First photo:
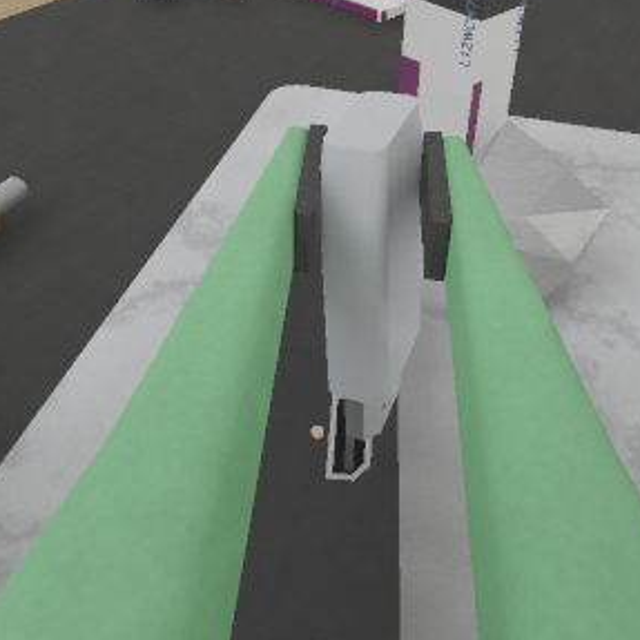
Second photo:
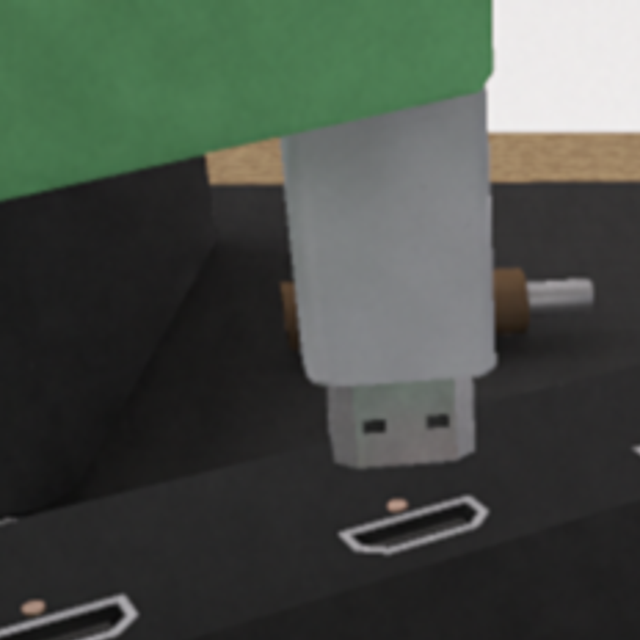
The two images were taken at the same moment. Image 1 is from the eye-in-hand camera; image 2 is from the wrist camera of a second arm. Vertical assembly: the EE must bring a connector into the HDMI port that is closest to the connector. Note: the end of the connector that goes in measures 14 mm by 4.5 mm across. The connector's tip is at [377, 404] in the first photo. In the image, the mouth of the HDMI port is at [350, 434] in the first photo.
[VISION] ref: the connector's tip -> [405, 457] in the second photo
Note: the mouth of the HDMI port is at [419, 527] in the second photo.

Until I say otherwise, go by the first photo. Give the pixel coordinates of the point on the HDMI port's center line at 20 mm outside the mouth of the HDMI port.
[356, 341]
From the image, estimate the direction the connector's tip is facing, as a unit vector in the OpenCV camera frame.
[0.02, 0.89, 0.45]
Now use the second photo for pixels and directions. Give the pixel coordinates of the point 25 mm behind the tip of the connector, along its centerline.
[387, 193]
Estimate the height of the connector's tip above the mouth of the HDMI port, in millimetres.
10 mm
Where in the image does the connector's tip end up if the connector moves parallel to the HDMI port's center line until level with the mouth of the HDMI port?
[412, 548]
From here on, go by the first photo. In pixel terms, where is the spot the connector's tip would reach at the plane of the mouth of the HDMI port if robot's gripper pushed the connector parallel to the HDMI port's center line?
[372, 451]
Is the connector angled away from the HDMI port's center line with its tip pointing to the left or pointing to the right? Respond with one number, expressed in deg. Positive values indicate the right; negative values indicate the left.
4
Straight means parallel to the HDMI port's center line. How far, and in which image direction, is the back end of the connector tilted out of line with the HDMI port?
4° to the left
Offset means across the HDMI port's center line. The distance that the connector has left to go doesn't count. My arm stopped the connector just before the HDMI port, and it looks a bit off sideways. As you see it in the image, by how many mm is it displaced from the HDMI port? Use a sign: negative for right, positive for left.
-4 mm
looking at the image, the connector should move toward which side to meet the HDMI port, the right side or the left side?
the left side
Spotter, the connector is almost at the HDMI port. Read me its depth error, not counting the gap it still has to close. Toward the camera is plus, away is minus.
+3 mm
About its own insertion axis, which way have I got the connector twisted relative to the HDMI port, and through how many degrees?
Clockwise, through 18 degrees.
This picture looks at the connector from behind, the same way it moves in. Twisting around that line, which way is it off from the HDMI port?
Clockwise.
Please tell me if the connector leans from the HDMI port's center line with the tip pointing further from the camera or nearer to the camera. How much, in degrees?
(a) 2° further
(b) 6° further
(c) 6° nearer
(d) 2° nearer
d
